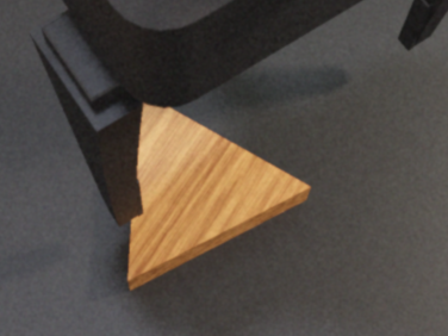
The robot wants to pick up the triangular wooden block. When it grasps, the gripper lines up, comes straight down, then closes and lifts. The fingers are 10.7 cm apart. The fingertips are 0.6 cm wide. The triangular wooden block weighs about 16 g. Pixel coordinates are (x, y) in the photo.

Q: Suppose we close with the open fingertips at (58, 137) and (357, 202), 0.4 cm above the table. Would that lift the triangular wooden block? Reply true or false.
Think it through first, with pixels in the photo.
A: Way in: clear.
The fingers overlap it by 0.9 cm from their tips.
Width at the pads: 6.1 cm
Once gripped, the pads press on it about 5° from head-on.
Weight: about 16 g
Center of mass: (192, 190), 1.4 cm horizontally from the middle of where it's gripped
The pads can hold that.
Answer: true
